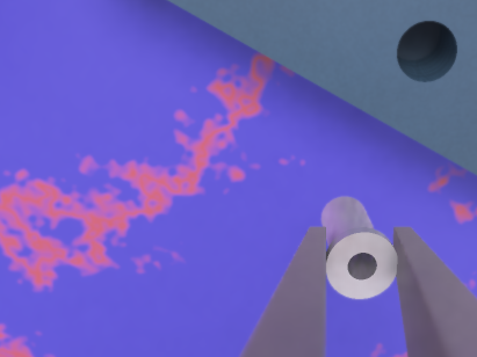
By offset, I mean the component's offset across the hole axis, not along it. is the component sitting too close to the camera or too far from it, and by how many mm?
too far from the camera, 19.6 mm

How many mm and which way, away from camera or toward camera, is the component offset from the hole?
19.6 mm away from the camera.

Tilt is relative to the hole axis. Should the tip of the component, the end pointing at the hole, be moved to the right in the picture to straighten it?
Yes

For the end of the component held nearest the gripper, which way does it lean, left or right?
right

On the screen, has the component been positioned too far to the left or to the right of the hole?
It has been positioned too far to the left.

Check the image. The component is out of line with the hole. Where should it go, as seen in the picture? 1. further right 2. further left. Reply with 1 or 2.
1

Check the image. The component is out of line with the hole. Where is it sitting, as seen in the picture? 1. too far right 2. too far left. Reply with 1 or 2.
2

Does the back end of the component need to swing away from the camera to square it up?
Yes
